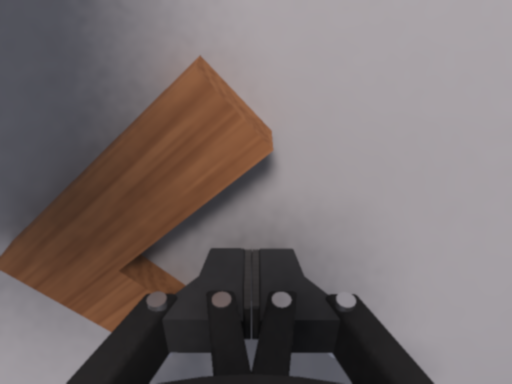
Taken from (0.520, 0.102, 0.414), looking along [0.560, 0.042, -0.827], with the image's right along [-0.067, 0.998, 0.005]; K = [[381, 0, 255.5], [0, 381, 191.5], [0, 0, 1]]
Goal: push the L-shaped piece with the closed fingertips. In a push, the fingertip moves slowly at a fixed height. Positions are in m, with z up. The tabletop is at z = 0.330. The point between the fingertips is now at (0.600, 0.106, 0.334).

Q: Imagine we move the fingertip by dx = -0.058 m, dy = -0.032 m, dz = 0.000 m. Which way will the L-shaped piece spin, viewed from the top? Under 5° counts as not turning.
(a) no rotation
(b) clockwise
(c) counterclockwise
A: c
